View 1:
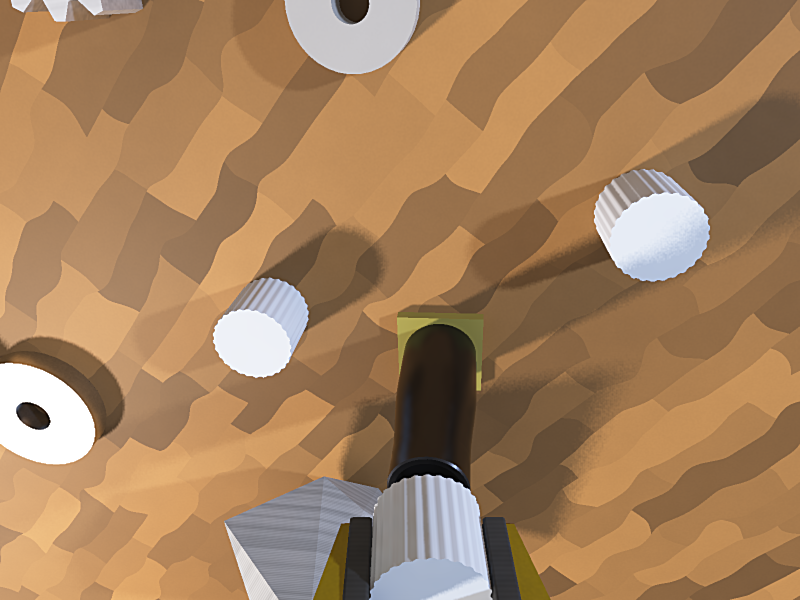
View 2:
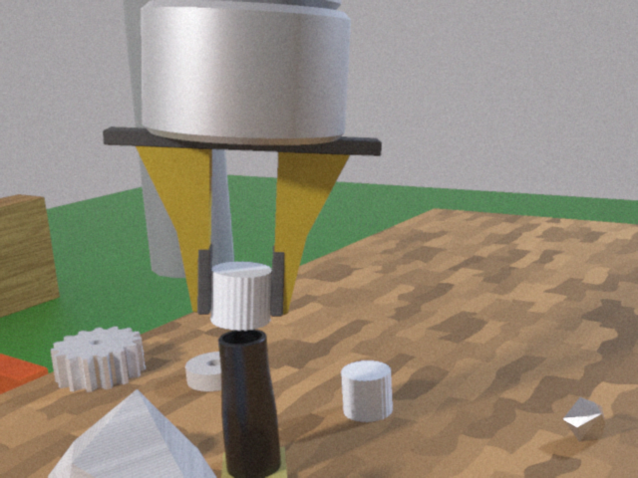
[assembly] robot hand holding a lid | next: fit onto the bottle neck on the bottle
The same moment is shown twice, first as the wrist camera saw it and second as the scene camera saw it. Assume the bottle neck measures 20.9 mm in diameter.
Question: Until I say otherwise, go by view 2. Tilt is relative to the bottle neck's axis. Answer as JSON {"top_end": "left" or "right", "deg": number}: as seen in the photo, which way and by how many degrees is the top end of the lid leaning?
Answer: {"top_end": "right", "deg": 6}
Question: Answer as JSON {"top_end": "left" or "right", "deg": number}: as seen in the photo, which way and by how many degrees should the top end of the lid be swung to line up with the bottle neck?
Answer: {"top_end": "left", "deg": 6}
